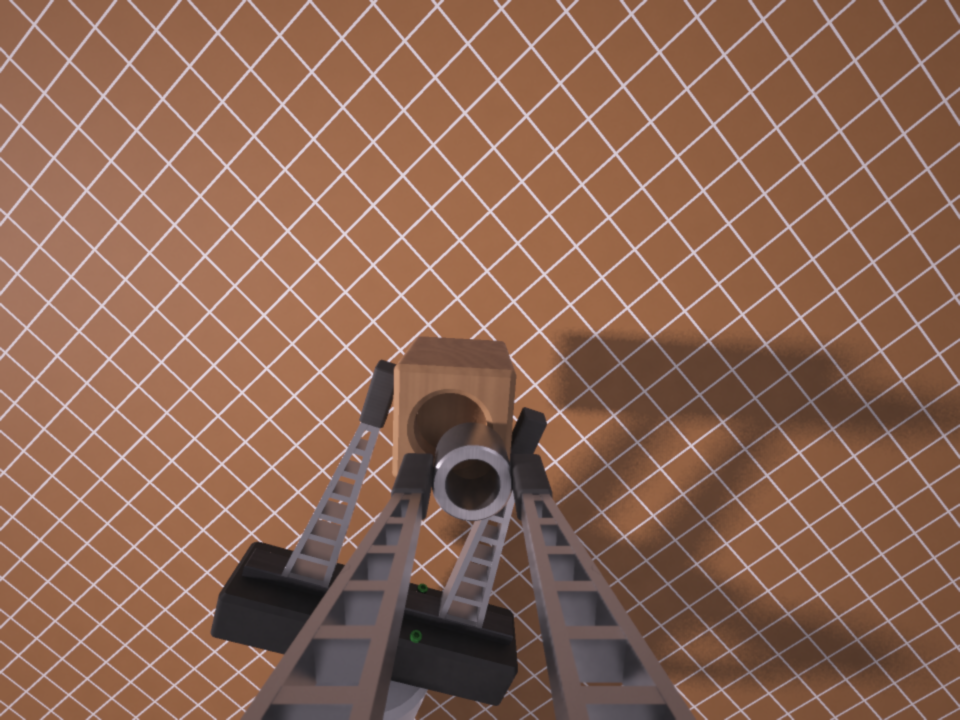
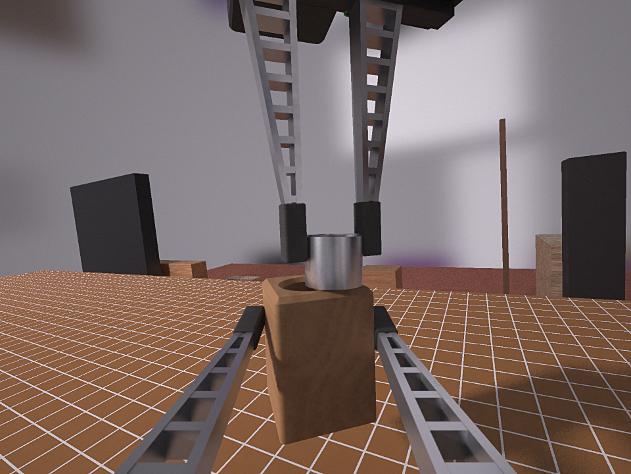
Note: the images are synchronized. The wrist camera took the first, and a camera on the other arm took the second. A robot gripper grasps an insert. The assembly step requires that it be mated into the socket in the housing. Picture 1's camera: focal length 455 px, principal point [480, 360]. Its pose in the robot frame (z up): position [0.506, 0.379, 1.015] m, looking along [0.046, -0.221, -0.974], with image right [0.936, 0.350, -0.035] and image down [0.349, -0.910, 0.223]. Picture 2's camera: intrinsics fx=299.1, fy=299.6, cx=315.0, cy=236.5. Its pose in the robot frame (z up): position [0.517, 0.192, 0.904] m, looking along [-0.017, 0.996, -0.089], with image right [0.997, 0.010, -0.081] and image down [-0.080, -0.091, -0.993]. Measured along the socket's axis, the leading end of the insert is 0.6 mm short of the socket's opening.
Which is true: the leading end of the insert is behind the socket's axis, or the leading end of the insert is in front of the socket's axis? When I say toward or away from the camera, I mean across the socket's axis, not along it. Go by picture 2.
In front
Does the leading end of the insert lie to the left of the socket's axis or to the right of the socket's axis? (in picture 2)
Right
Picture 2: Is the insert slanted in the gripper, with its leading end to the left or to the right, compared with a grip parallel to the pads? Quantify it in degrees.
Left, 2°
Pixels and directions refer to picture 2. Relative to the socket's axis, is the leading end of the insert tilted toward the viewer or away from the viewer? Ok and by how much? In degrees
Toward, 2°
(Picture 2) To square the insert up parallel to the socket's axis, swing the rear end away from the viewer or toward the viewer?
Toward
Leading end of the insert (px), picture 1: [471, 456]
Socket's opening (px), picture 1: [450, 430]
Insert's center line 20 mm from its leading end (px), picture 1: [472, 483]
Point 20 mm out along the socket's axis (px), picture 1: [446, 455]
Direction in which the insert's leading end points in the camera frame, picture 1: [-0.04, -0.20, 0.98]
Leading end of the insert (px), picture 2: [333, 283]
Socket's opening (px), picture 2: [311, 282]
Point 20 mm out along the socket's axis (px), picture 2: [309, 237]
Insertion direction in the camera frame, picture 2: [0.04, 1.00, 0.07]
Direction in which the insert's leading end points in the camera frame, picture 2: [0.02, 1.00, 0.04]
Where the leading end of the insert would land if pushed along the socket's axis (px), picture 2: [333, 285]
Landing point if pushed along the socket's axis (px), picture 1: [471, 455]
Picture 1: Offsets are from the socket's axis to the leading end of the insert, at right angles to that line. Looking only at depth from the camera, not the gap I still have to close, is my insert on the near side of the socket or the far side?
It's on the far side.
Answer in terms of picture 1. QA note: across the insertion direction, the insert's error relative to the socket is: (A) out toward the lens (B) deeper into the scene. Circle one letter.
B
